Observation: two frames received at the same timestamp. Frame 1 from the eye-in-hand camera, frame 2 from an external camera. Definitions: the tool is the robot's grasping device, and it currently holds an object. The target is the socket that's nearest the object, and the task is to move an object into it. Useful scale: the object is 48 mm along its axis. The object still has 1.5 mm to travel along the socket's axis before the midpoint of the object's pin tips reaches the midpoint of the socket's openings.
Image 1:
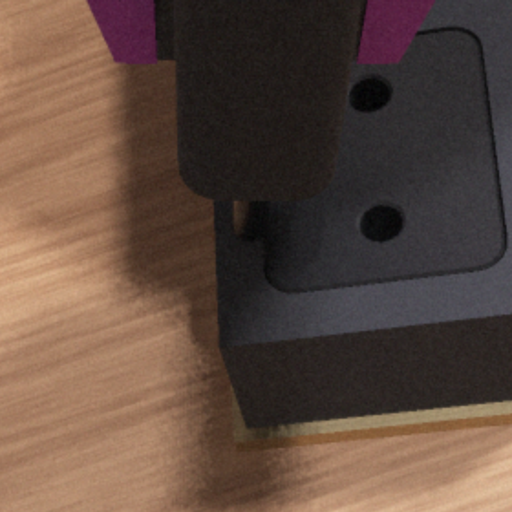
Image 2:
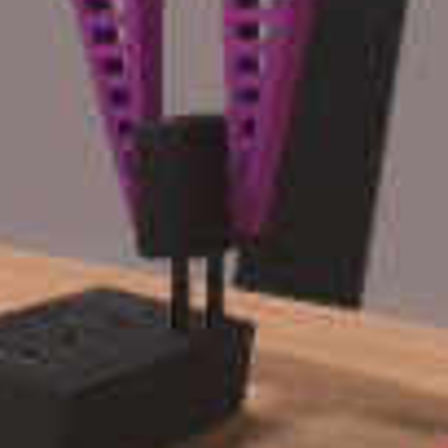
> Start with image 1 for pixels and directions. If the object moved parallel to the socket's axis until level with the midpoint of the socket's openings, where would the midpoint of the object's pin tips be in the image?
(251, 171)
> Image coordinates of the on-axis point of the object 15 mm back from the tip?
(253, 80)
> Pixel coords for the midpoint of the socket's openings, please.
(374, 156)
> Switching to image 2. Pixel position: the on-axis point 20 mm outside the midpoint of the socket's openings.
(151, 234)
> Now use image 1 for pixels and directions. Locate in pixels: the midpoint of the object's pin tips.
(249, 163)
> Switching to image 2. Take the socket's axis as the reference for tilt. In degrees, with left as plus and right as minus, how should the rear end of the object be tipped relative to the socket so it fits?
-9°
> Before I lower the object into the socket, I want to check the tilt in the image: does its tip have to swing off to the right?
No
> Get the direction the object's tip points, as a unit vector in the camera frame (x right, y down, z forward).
[0.03, 1.00, 0.03]
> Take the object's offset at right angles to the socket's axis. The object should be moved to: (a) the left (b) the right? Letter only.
a
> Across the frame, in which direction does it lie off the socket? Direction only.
right
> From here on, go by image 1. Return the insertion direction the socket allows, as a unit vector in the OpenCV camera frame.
[0.18, 0.34, 0.92]
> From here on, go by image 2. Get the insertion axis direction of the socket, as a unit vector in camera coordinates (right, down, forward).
[-0.13, 0.98, 0.12]
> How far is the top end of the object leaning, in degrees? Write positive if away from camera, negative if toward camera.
+4°
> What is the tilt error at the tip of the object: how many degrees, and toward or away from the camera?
4° toward the camera
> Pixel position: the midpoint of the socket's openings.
(139, 317)
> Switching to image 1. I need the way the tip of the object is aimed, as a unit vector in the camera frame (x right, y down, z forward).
[0.00, 0.35, 0.94]
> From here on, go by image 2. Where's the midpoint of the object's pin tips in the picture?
(199, 325)
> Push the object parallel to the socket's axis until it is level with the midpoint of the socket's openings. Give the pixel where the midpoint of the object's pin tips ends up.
(198, 331)
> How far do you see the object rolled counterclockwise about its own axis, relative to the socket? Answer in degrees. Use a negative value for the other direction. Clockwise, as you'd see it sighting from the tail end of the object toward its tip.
-2
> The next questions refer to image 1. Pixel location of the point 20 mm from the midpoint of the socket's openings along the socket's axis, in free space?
(364, 41)
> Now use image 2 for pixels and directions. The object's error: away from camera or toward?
Toward the camera.
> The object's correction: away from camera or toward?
Away from the camera.
